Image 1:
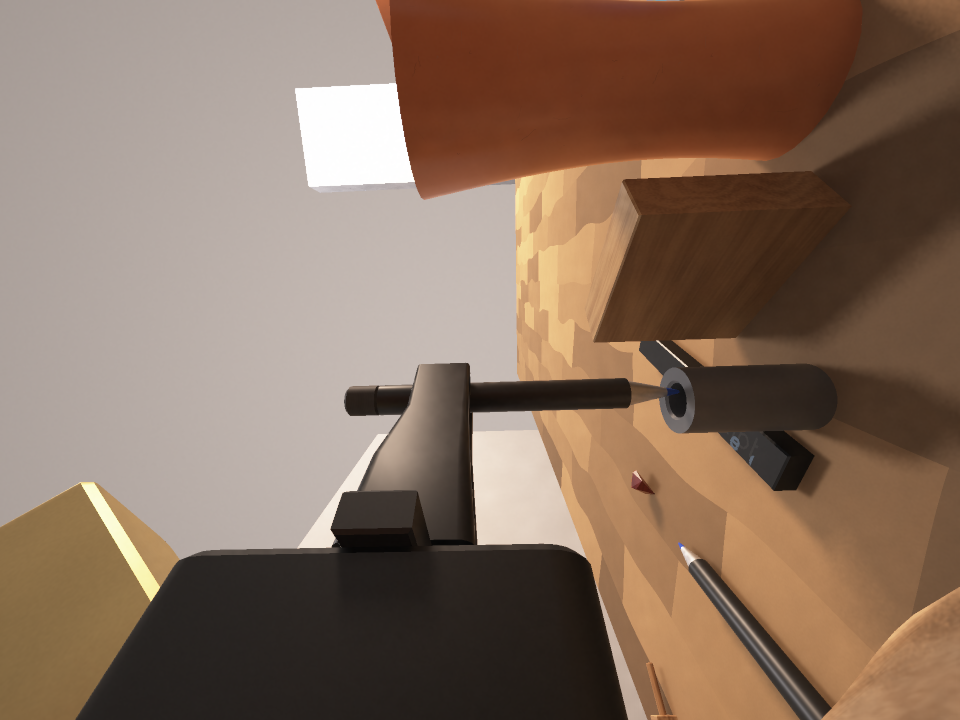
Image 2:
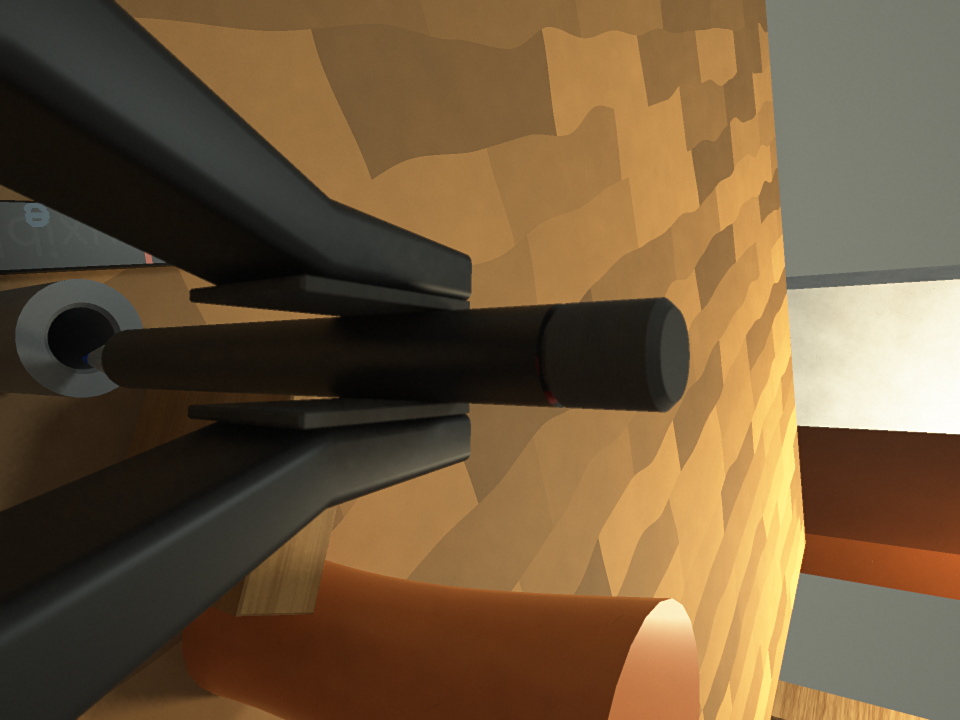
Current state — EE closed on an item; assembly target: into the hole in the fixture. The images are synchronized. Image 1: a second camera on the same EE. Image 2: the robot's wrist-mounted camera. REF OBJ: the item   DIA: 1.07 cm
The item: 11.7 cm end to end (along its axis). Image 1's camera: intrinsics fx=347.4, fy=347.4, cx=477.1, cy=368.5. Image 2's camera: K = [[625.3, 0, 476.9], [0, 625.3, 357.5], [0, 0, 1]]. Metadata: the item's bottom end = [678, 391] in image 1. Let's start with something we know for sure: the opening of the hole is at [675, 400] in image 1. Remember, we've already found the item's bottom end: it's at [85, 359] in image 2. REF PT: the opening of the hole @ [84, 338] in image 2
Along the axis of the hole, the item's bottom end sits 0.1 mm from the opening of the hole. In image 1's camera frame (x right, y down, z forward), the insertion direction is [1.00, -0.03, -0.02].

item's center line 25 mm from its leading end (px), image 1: [607, 393]
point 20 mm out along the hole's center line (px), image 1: [619, 401]
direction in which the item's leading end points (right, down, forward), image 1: [1.00, -0.03, -0.02]
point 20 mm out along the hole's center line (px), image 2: [136, 335]
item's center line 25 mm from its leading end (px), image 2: [150, 358]
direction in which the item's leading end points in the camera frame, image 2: [-0.82, 0.00, 0.57]
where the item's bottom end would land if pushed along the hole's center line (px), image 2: [84, 359]
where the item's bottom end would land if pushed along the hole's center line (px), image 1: [678, 391]
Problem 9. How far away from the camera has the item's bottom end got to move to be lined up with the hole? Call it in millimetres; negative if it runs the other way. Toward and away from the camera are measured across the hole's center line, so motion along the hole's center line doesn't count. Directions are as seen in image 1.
+3
